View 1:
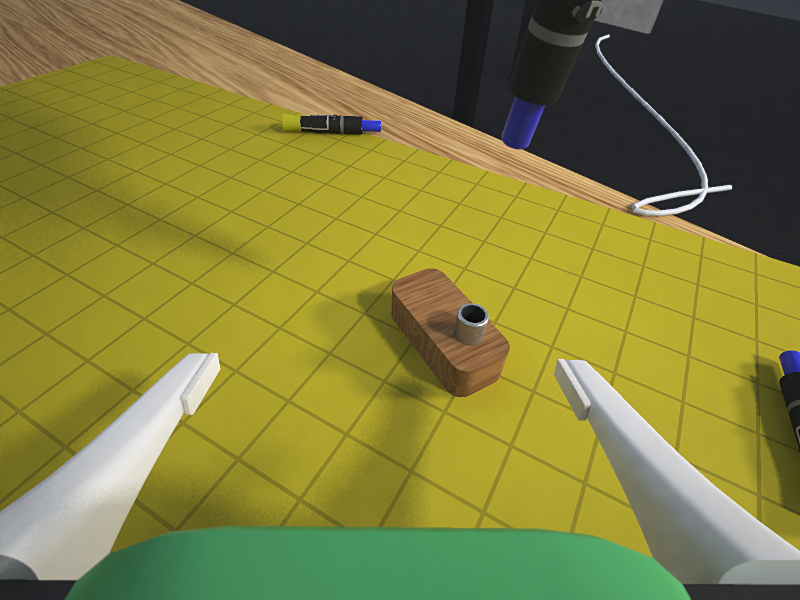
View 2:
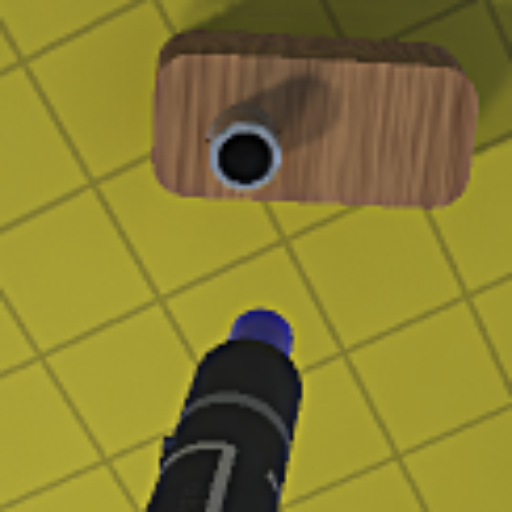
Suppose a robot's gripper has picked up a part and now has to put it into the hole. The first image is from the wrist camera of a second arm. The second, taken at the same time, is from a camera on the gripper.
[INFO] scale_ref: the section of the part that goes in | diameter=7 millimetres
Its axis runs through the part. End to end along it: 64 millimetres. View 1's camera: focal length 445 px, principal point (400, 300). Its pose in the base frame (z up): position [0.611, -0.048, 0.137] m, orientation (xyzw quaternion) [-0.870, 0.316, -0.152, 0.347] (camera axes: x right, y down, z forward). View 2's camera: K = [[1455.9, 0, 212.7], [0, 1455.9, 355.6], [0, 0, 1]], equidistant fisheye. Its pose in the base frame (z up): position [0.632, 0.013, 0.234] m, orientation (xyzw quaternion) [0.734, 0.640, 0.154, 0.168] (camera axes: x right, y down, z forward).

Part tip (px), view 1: (514, 141)
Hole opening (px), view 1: (473, 313)
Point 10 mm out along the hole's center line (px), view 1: (478, 293)
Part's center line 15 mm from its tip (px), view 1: (538, 80)
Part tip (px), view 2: (262, 336)
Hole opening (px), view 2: (245, 158)
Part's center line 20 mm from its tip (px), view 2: (238, 421)
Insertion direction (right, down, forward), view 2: [-0.01, -0.44, 0.90]
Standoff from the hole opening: 62.1 mm
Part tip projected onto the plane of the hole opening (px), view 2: (244, 157)
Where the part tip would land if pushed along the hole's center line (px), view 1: (473, 313)
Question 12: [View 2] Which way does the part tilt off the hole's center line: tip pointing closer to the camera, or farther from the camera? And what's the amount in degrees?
1 deg farther
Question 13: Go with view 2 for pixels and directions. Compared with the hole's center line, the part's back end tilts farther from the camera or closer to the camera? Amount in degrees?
1 deg closer
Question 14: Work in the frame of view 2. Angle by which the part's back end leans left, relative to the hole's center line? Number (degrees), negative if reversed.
9
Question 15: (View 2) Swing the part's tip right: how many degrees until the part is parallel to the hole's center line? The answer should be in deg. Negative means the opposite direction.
-9
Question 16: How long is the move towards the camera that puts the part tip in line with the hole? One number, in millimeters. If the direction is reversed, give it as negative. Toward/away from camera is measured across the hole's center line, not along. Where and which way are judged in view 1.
-0.1
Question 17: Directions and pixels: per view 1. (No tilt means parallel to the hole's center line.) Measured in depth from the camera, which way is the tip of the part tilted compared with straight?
Away from the camera
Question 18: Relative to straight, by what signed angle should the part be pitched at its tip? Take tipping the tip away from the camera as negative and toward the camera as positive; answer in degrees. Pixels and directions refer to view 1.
+6°
